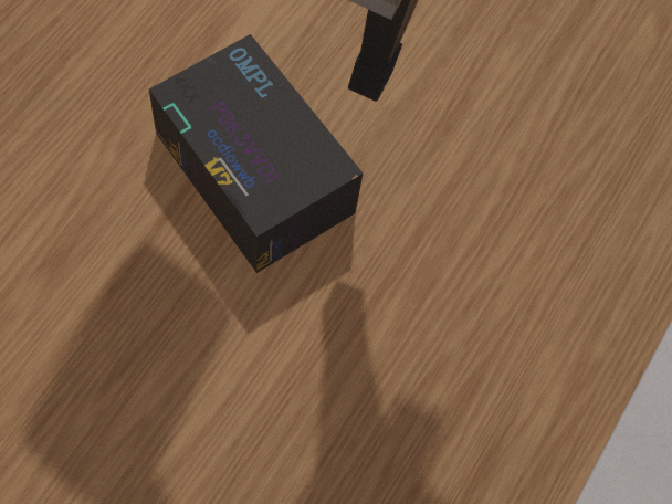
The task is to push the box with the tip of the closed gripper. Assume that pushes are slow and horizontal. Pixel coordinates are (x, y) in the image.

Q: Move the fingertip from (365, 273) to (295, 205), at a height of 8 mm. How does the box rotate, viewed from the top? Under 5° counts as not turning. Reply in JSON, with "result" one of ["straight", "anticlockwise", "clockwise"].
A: {"result": "straight"}
